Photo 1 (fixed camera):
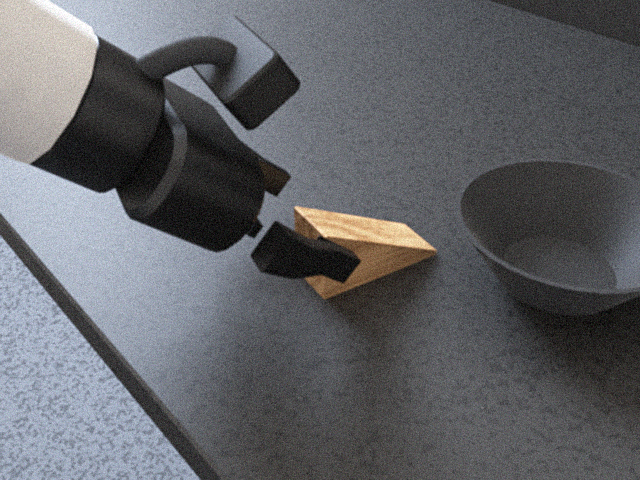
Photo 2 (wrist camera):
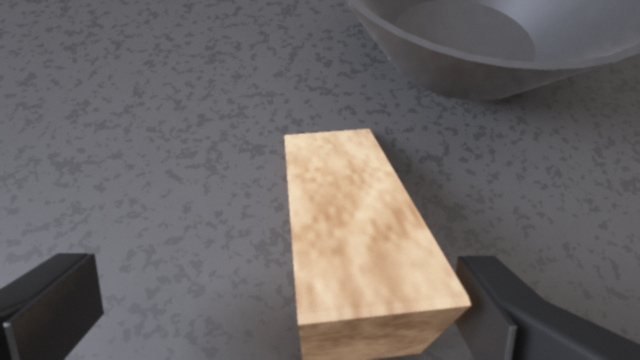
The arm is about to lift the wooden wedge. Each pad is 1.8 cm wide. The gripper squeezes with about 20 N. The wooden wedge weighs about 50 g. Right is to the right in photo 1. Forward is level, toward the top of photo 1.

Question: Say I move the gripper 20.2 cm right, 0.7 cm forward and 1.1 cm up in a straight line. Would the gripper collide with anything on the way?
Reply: Yes
